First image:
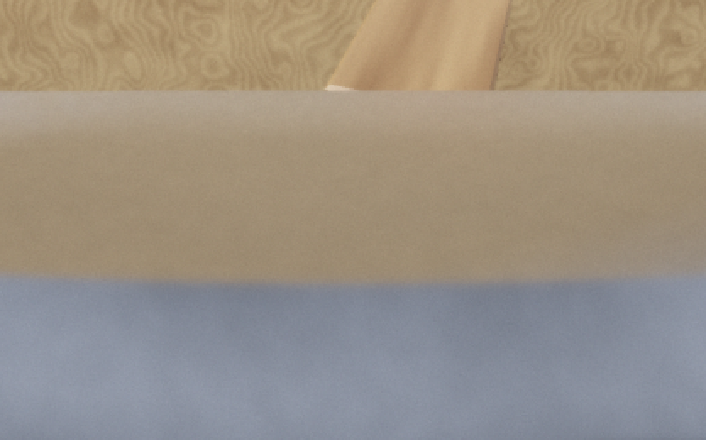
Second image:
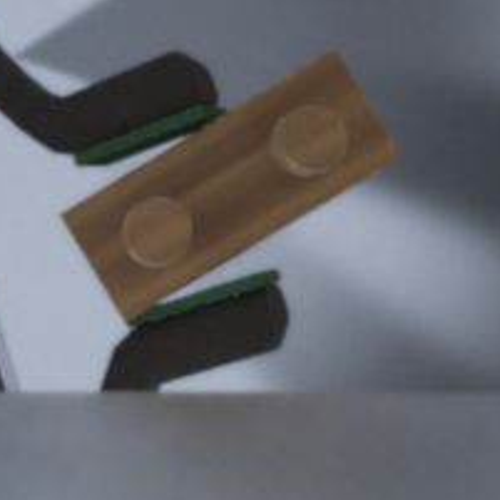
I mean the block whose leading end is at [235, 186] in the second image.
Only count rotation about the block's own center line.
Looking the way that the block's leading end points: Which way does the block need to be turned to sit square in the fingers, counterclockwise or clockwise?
Counterclockwise
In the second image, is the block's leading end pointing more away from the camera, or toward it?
Toward
